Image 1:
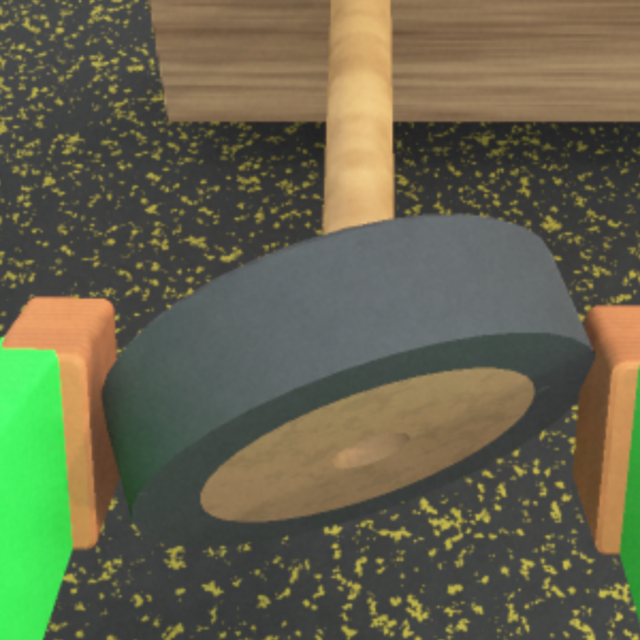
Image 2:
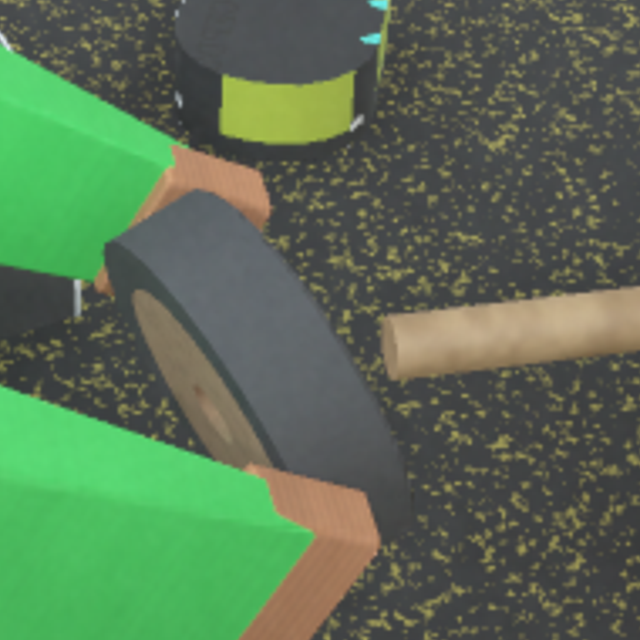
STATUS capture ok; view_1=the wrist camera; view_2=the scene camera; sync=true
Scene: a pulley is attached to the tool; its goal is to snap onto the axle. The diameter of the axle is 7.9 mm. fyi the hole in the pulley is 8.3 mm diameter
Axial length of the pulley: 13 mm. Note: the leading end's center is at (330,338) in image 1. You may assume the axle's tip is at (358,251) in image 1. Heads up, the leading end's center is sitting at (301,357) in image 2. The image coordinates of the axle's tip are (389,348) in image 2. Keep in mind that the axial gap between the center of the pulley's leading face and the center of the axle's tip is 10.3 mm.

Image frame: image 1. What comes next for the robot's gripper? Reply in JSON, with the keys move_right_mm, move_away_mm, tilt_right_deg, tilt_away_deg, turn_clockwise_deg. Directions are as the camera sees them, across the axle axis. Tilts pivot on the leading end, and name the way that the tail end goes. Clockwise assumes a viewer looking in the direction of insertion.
{"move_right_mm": 2.8, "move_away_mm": -2.5, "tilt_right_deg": -19, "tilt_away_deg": -17, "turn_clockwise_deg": 0}
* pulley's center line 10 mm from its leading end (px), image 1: (361,424)
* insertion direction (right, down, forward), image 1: [-0.01, -0.75, 0.66]
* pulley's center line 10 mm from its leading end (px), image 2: (233,401)
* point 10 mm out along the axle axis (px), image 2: (309,357)
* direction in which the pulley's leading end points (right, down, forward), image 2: [0.83, -0.50, 0.24]
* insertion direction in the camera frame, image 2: [0.98, -0.10, 0.18]
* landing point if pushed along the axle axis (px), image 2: (382,347)
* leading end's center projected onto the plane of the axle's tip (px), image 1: (332,266)
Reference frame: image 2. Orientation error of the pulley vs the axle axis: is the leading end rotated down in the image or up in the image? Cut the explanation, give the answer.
up
